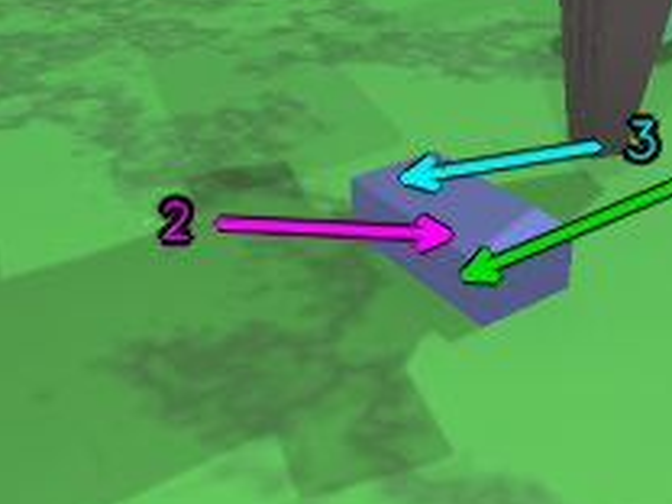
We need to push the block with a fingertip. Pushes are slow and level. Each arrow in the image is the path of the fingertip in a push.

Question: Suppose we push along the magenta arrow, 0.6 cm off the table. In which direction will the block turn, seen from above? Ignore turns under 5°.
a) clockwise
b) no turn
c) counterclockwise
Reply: a
